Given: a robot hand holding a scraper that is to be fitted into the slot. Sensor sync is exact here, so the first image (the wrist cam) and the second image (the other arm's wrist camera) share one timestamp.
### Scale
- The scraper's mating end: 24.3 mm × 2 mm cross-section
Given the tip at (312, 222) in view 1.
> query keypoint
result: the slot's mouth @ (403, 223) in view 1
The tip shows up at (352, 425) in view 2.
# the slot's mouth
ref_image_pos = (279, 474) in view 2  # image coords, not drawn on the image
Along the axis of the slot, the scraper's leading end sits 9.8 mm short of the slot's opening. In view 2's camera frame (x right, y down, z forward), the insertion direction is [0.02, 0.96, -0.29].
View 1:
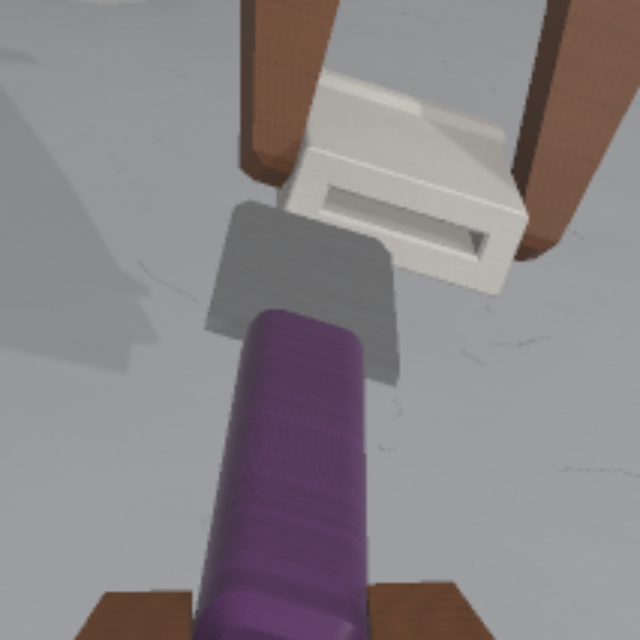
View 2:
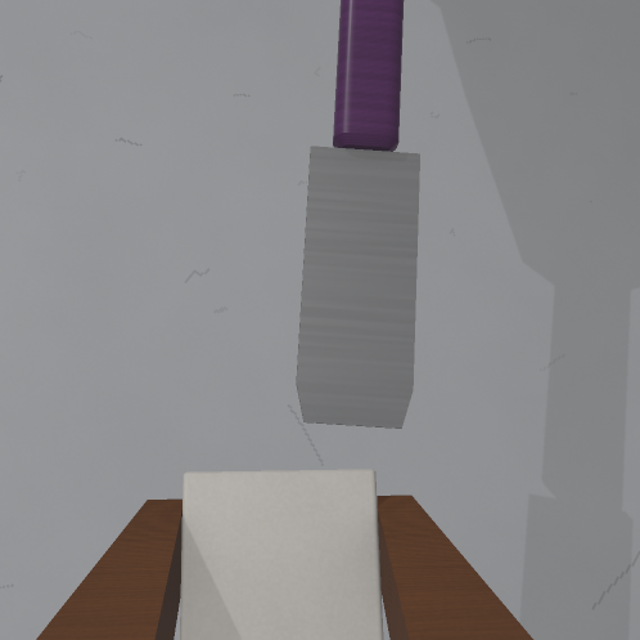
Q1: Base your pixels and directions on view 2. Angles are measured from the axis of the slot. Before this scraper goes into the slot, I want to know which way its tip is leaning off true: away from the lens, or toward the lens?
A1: Away from the lens
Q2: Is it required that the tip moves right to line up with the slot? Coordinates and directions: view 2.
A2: no
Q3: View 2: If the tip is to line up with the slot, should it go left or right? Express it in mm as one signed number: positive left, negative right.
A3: 15.1
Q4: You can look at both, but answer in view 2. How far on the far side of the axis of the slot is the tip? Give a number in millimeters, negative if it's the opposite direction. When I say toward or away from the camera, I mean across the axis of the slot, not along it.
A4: 1.5
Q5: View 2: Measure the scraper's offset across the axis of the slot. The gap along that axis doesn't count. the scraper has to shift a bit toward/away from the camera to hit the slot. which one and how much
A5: toward, 1.5 mm
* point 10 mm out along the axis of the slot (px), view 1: (408, 246)
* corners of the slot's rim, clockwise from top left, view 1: (329, 189), (484, 236), (476, 257), (321, 210)
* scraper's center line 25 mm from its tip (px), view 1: (308, 268)
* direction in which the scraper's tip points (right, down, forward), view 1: [0.02, -0.23, 0.97]
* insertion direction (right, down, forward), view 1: [-0.03, -0.32, 0.95]
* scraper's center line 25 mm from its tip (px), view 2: (358, 307)
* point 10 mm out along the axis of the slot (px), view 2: (278, 425)
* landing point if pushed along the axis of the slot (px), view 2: (354, 473)
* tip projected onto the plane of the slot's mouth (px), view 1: (310, 200)
